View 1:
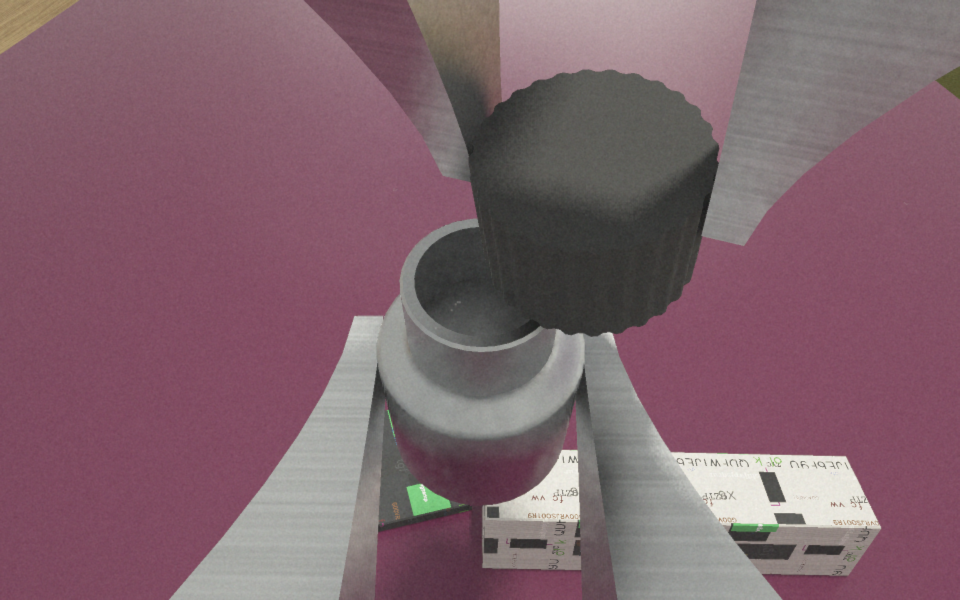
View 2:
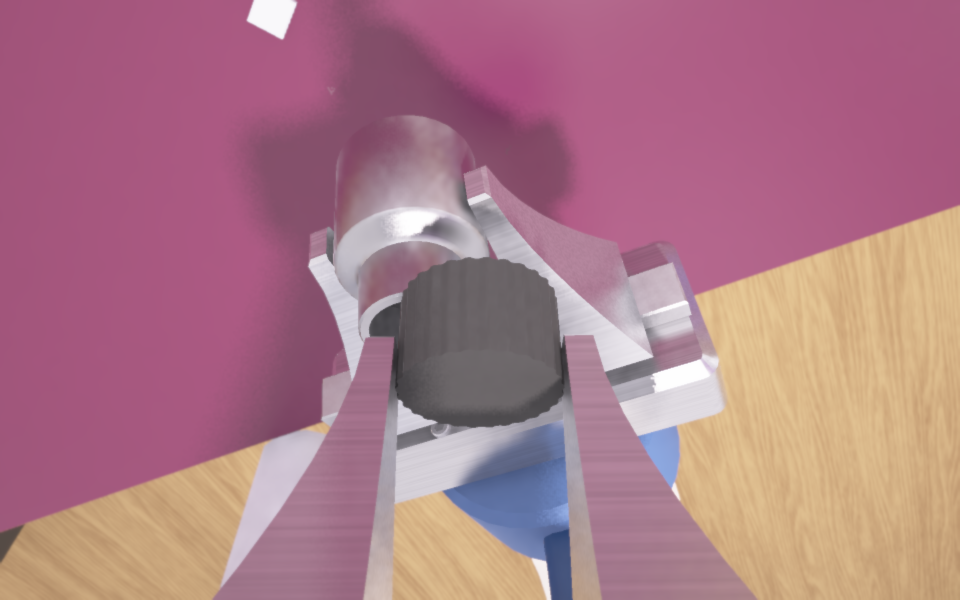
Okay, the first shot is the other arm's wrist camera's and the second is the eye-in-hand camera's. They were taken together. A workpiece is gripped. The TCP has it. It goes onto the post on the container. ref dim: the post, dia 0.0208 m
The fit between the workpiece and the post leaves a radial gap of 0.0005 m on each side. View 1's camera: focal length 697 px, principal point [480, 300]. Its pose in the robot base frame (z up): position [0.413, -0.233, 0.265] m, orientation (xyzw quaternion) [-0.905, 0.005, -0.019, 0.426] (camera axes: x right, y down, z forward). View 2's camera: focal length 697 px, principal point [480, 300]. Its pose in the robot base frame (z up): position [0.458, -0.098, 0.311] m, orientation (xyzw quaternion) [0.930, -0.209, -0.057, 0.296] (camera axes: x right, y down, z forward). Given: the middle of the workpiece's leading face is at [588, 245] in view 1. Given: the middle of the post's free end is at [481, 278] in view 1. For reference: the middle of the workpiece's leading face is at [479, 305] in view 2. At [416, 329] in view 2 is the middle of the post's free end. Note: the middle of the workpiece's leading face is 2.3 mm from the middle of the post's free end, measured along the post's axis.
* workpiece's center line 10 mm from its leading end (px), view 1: [590, 193]
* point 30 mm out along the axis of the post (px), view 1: [483, 85]
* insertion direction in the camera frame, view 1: [0.00, 0.56, 0.83]
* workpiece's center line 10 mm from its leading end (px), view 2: [479, 356]
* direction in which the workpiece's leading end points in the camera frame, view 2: [-0.01, -0.82, 0.57]
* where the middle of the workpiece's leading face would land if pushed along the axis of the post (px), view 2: [477, 294]
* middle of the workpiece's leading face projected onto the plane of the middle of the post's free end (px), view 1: [586, 256]
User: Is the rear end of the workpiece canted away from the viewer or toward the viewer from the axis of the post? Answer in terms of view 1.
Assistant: toward
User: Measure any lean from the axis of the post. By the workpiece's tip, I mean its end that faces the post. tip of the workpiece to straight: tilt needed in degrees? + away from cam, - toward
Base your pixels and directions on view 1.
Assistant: -3°
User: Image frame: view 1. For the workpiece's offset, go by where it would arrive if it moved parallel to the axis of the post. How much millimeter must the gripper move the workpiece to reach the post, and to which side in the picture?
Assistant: 12.9 mm to the left
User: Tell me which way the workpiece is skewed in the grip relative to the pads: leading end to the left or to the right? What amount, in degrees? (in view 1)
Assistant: 0°
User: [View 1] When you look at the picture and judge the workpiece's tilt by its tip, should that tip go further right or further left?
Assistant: The tip should go further left.
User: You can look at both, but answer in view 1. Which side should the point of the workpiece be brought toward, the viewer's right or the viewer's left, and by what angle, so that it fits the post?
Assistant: The viewer's left, 7°
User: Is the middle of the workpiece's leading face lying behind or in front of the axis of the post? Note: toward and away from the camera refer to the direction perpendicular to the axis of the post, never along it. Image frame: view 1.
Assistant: behind
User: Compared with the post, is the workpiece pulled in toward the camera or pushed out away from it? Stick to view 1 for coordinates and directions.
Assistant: Pushed out
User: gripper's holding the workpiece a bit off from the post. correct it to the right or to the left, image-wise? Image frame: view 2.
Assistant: to the left
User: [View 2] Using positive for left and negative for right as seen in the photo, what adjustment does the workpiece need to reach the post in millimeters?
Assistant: +11.3 mm
